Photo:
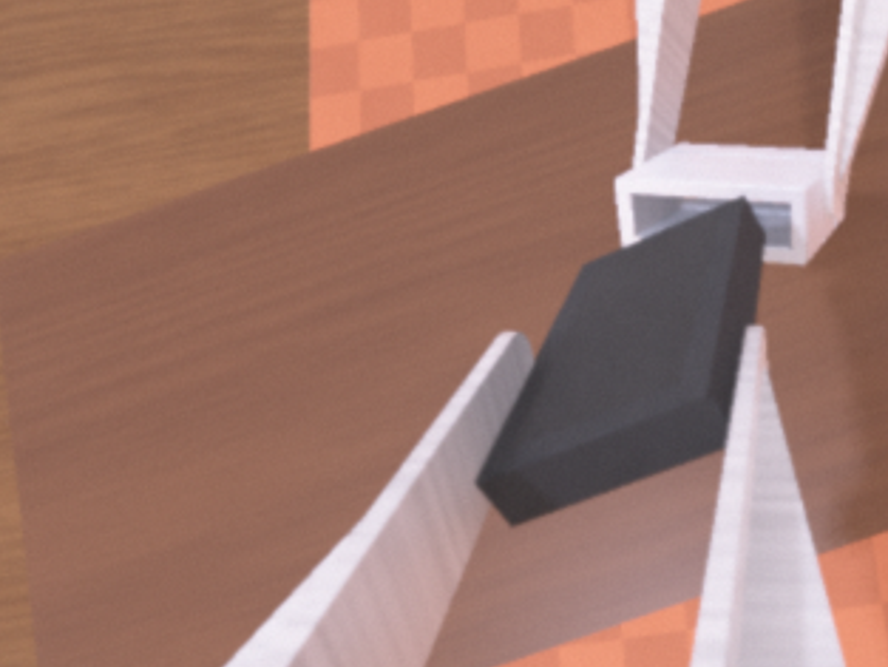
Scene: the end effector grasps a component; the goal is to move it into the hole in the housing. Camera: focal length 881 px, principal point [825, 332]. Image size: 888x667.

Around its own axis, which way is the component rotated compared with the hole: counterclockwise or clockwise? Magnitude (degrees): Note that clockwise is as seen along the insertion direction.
Counterclockwise, 22.8 degrees
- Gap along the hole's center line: 18.9 mm
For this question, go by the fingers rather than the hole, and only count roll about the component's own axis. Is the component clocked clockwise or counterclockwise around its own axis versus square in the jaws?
Counterclockwise
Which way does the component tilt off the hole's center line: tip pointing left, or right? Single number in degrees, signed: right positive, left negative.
-15.0
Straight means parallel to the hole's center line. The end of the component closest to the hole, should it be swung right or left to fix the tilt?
It should be swung right.
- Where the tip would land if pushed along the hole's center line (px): [709, 220]
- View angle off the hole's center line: 28.3 degrees
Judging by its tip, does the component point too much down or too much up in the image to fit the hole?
up
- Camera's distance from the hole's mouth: 19.4 cm
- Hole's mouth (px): [709, 221]
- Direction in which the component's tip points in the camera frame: [-0.01, -0.51, 0.86]
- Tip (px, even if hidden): [674, 248]
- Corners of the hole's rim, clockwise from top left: [629, 193], [790, 203], [791, 249], [634, 237]
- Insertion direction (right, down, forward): [0.25, -0.41, 0.88]
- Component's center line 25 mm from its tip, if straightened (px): [615, 295]
